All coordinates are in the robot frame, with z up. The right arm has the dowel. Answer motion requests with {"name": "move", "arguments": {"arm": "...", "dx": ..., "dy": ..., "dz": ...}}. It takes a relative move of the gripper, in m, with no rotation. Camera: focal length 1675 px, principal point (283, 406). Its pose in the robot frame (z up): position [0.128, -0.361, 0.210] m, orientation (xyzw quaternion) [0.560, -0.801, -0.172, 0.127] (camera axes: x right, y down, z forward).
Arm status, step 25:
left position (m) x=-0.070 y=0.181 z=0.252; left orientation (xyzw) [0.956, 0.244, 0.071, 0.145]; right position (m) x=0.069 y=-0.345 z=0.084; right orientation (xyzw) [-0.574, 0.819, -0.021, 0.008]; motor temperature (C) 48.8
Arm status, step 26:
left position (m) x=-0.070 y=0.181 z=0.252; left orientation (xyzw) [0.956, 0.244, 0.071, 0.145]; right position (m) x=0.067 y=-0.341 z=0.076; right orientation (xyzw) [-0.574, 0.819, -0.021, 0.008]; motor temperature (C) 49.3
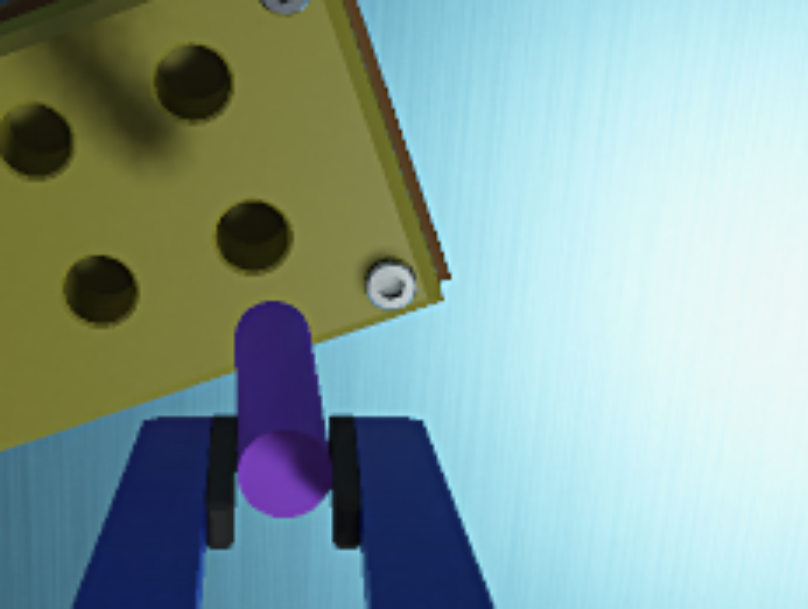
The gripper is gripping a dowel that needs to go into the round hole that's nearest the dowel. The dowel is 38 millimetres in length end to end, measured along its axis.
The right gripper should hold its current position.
{"name": "move", "arguments": {"arm": "right", "dx": 0.000, "dy": 0.000, "dz": 0.000}}
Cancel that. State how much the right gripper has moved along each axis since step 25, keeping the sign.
x=-0.002 y=0.004 z=-0.008
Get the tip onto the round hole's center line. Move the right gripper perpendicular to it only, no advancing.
{"name": "move", "arguments": {"arm": "right", "dx": 0.001, "dy": 0.002, "dz": 0.000}}
